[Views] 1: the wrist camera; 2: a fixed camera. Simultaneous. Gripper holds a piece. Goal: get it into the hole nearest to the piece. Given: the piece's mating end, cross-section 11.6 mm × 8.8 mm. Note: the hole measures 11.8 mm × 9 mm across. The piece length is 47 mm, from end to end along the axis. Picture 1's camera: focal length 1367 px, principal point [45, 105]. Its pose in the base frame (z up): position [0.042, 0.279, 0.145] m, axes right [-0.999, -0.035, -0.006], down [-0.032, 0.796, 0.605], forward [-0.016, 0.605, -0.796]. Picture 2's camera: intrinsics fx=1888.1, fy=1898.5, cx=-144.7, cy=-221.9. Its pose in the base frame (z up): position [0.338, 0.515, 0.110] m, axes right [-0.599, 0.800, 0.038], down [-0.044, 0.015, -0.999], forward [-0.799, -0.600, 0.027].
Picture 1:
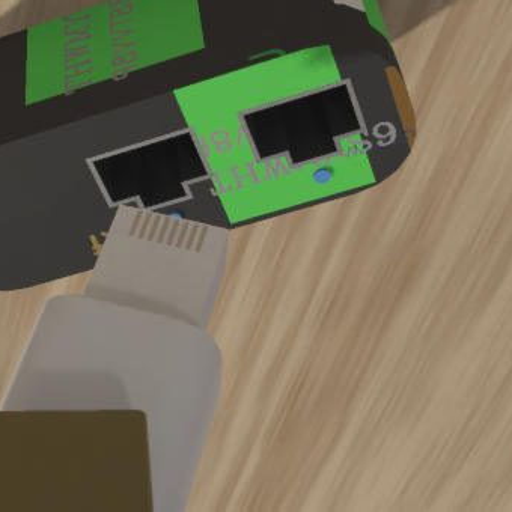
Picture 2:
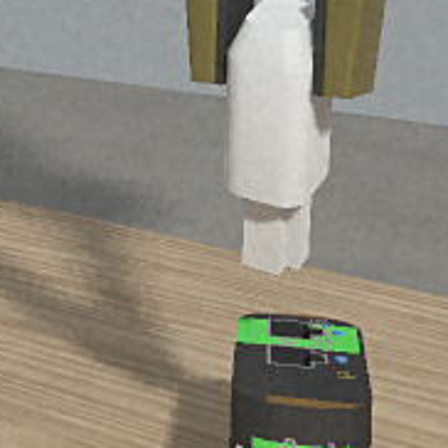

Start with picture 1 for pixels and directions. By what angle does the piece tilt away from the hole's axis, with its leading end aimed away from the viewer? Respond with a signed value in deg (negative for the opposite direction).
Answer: -6.1
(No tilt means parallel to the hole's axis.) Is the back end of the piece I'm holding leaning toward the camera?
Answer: No.
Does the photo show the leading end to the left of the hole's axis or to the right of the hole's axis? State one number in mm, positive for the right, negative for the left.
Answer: 1.9
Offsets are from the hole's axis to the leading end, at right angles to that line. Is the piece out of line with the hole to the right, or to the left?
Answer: right
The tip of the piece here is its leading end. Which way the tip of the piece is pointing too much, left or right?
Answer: It points too much to the right.
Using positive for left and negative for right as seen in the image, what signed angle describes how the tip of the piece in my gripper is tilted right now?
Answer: -19.8°
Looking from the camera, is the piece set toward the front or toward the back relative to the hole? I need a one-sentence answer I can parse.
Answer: It is set toward the front.
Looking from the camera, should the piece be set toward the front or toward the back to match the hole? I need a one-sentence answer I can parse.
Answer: It should be set toward the back.
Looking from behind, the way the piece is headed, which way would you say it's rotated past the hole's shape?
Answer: Clockwise.
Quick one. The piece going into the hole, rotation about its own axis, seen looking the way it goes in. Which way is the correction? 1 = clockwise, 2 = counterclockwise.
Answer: 2
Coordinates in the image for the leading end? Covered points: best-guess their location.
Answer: [173, 235]
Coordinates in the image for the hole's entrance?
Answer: [150, 167]
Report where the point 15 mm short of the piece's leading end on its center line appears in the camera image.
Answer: [132, 349]
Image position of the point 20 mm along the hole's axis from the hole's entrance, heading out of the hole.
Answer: [160, 290]
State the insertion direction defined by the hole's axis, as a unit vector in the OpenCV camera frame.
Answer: [0.01, -0.61, 0.80]
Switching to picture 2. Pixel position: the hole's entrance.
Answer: [290, 355]
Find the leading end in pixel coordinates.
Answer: [273, 255]
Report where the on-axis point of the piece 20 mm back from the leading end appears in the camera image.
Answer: [277, 154]
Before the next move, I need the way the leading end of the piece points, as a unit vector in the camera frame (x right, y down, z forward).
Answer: [0.04, 0.95, 0.32]
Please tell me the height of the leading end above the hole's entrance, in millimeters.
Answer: 16.3
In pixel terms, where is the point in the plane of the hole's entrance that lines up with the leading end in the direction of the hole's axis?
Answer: [270, 349]
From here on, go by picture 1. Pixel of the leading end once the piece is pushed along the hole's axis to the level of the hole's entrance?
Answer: [163, 138]
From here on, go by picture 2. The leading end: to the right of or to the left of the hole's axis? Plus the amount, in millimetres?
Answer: 3.6 mm left
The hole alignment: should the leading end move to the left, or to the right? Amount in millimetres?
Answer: 3.6 mm right
